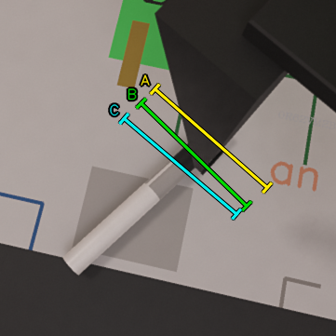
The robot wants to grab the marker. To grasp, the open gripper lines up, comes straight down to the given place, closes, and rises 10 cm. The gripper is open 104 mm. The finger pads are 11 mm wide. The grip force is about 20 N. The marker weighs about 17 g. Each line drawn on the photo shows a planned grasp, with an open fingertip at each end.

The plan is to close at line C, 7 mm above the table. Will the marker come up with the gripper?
Yes.
